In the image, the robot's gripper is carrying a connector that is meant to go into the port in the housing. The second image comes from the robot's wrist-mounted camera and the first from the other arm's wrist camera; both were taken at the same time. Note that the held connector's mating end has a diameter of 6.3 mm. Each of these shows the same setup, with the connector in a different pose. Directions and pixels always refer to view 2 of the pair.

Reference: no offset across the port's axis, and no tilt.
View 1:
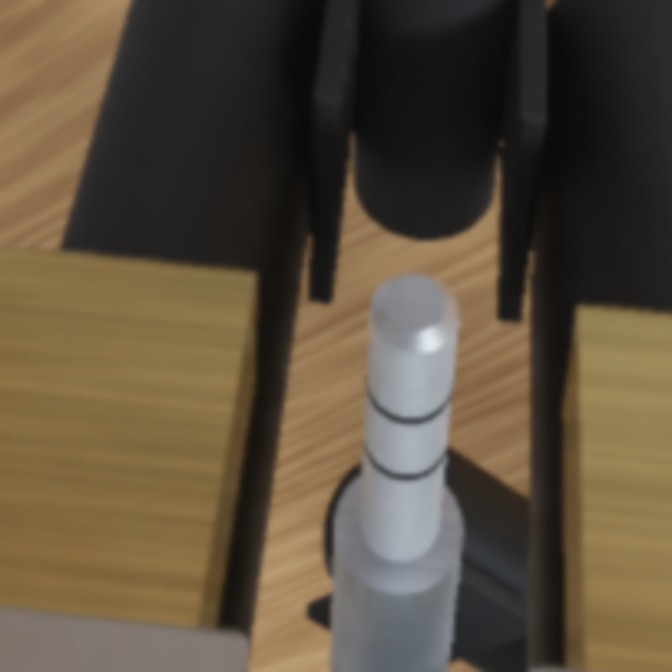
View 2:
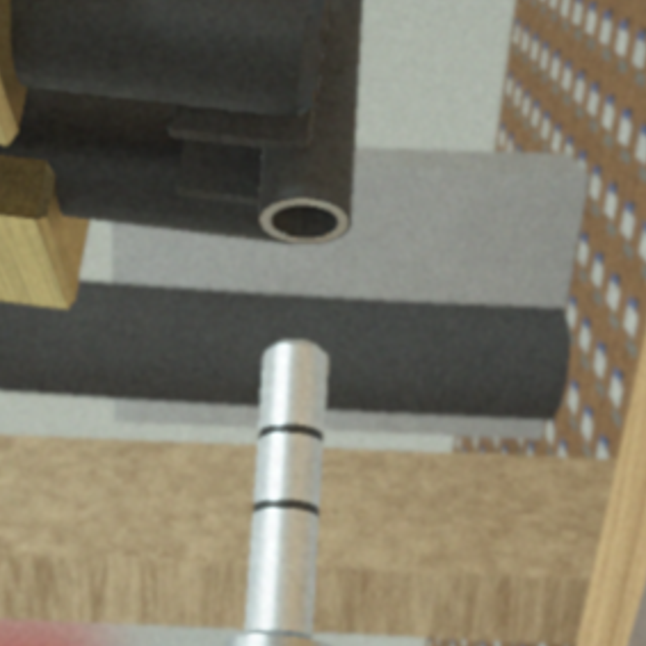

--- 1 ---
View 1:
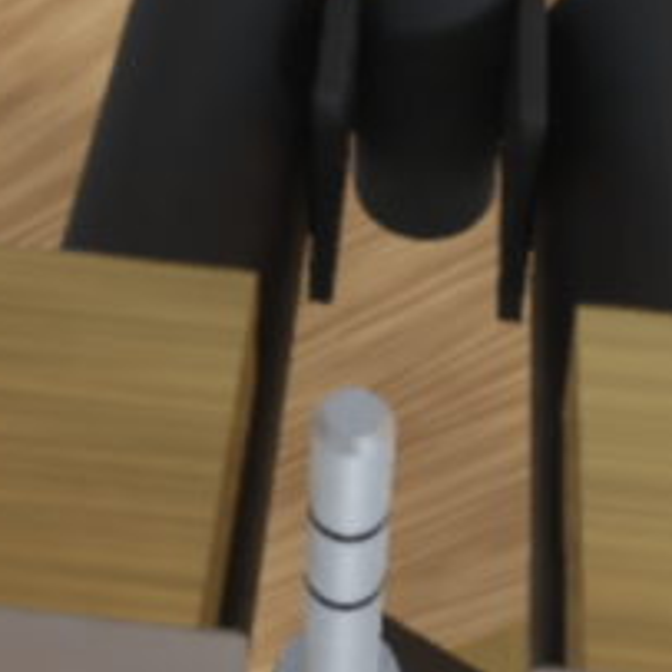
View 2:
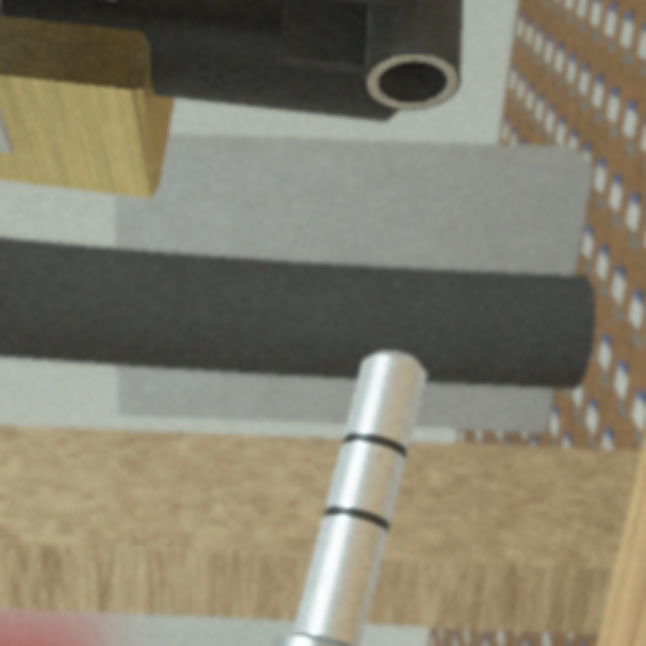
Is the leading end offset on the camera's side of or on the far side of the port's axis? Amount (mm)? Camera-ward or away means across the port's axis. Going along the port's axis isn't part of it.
3.9 mm to the far side
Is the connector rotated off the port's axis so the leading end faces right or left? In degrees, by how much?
11° right
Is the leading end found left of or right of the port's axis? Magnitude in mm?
0.4 mm left
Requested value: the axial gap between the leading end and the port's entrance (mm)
28.4

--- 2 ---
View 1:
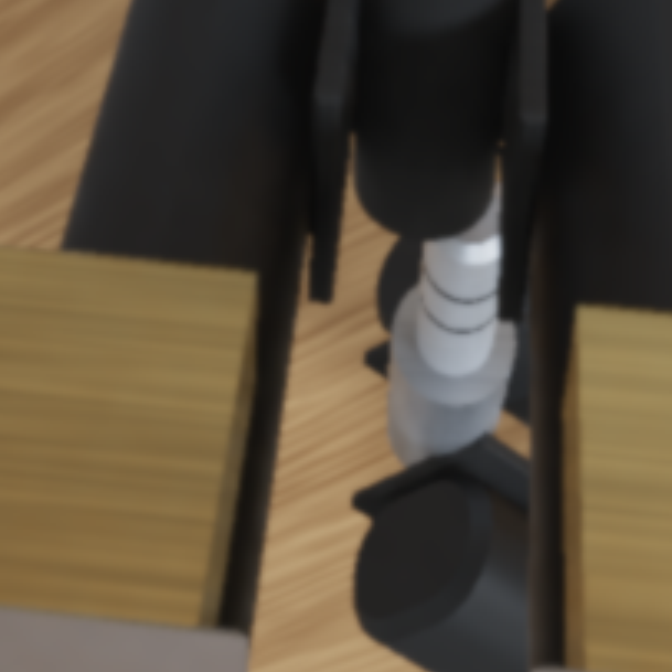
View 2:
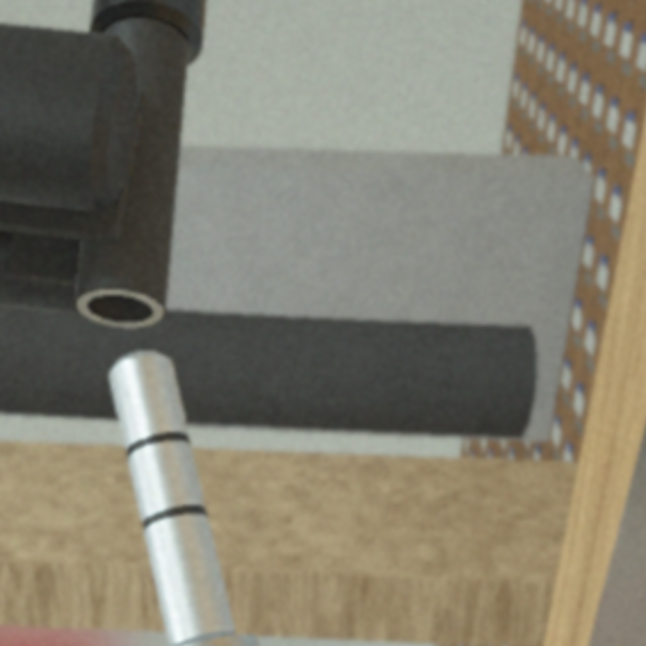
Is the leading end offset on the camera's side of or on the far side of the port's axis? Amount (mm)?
4.0 mm to the camera's side
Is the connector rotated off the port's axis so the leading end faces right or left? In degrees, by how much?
17° left
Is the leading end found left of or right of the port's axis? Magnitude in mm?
2.4 mm right
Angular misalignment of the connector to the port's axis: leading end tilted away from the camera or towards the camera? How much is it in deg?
2° away
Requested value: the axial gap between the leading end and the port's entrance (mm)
7.2

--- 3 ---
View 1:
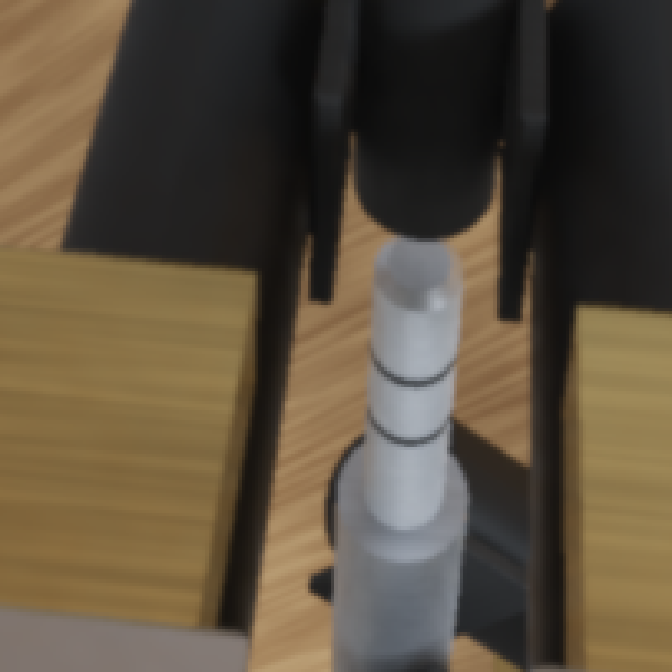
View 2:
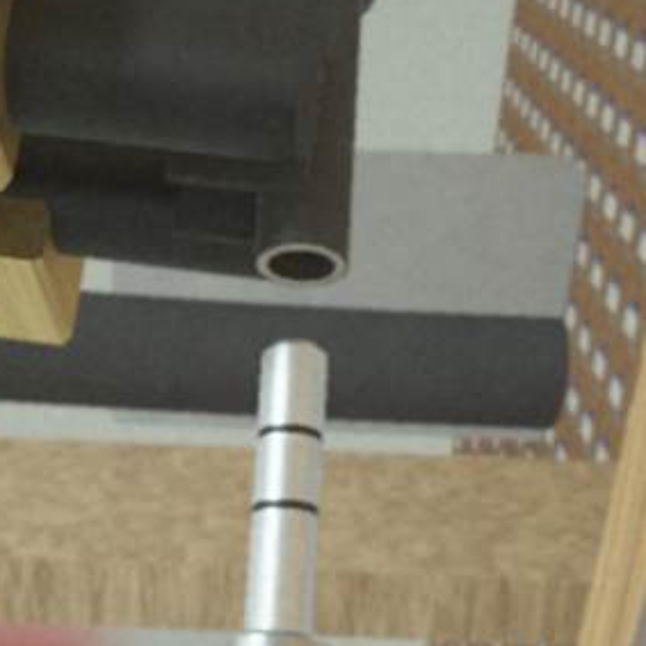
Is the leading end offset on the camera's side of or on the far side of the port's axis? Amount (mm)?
0.1 mm to the camera's side
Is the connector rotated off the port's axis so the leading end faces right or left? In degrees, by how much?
0°
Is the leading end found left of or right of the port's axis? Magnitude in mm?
0.1 mm left
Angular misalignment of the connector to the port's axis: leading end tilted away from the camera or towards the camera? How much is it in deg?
0°
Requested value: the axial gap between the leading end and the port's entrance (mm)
9.1

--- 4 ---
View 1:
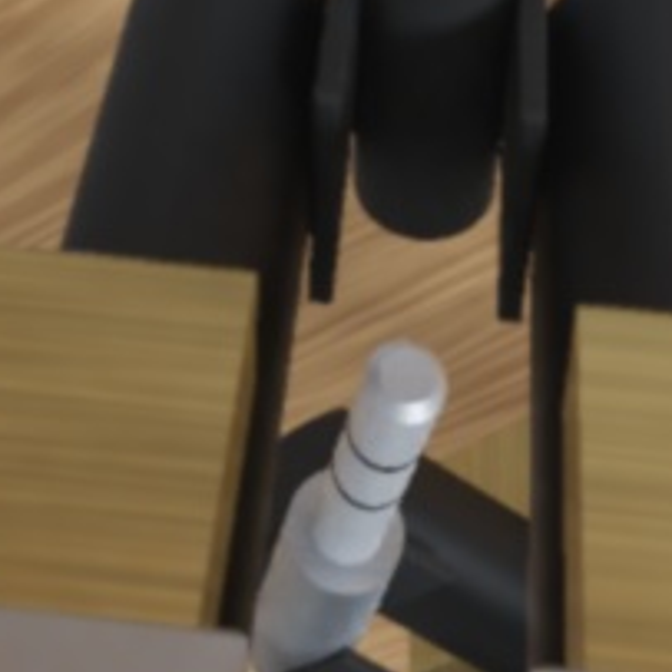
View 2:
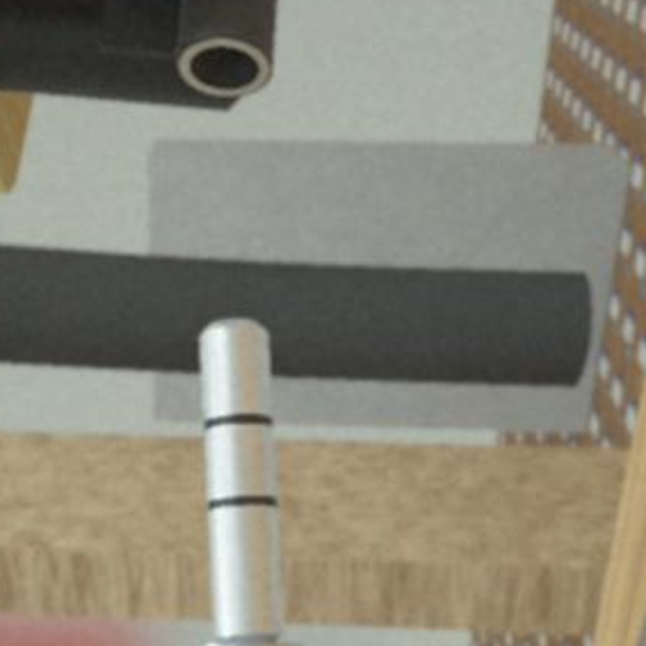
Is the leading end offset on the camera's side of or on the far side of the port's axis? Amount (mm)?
0.2 mm to the camera's side
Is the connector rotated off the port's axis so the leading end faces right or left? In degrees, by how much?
7° left
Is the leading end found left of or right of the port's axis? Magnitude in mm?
2.8 mm right
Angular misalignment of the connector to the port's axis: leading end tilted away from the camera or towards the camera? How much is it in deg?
8° towards
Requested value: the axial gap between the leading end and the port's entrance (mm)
27.3
